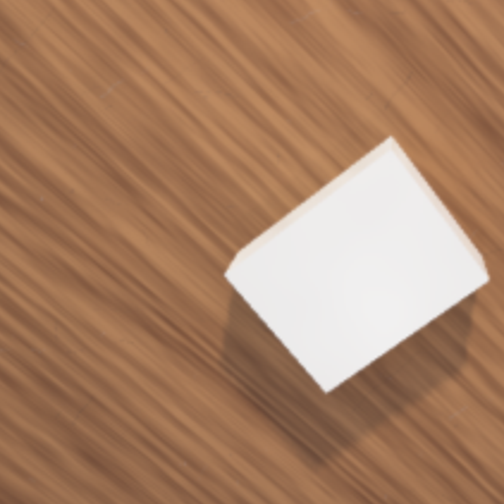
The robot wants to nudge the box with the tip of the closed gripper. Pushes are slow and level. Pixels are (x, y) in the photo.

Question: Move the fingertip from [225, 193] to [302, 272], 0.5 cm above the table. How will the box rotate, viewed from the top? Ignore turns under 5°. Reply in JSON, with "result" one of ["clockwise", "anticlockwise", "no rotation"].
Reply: {"result": "anticlockwise"}
